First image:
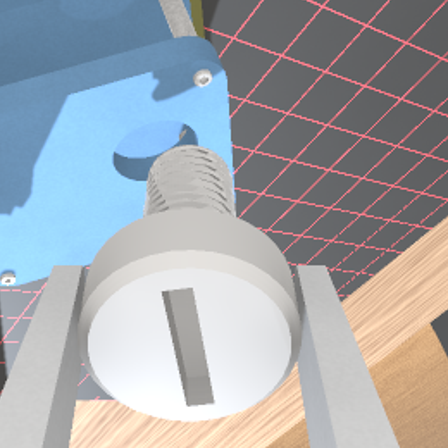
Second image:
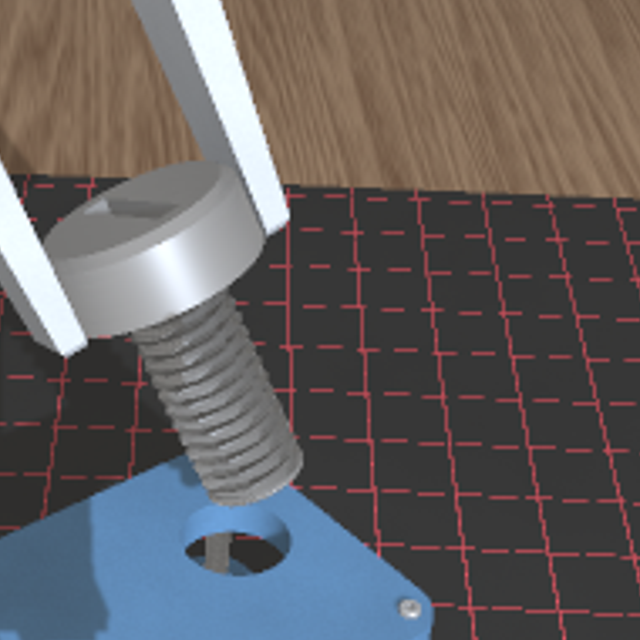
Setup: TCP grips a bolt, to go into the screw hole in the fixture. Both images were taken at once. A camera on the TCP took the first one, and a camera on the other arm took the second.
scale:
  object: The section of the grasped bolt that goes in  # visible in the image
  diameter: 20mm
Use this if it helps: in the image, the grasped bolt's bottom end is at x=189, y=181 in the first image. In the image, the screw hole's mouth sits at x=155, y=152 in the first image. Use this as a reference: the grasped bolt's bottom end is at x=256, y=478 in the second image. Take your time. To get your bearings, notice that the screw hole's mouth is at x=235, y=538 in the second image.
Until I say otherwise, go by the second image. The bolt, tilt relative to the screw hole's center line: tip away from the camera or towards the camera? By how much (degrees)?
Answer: Towards, 10°

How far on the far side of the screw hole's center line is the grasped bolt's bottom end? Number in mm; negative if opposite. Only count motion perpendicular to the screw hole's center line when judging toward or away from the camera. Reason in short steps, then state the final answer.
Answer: The second image: tip at x=256, y=478, screw hole at x=235, y=538
The first image: tip at x=189, y=181, screw hole at x=155, y=152
Let g be the gap along the axis, d the offset away from the second image's camera, and s the offset to the right in the second image
s ≈ 3.1 mm
In the second image it looks 11.5 mm out along the axis: 0.75 g + 0.66 d = 11.5
In the first image it looks 8.8 mm out along the axis: 0.78 g - 0.43 d + 0.46 s = 8.8
Solving: g = 11.7 mm, d = 4.1 mm
So: 4.1

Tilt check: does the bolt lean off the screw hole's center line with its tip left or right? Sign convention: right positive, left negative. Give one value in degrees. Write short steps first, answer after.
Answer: Tip at x=256, y=478
50 mm back along its center line: x=148, y=246
If it were straight, that would be at x=274, y=250
The difference has a component of 128.5 px left
At about 5.85 px/mm, that's 128.5 / 5.85 = 22.0 mm
Its rear end leans asin(22.0 / 50) = 26° that way, so its tip points right
So: 26

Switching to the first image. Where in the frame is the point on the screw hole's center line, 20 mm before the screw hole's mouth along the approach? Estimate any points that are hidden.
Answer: x=178, y=218

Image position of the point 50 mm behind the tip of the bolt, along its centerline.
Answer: x=189, y=321

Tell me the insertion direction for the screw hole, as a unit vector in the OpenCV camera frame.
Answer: [-0.28, -0.81, 0.51]

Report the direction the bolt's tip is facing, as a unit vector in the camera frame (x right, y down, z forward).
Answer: [0.00, -0.57, 0.82]

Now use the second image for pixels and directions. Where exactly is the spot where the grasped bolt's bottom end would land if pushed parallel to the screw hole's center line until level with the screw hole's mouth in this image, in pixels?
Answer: x=253, y=525

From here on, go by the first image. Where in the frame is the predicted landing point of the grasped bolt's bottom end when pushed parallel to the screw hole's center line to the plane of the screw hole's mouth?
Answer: x=175, y=143
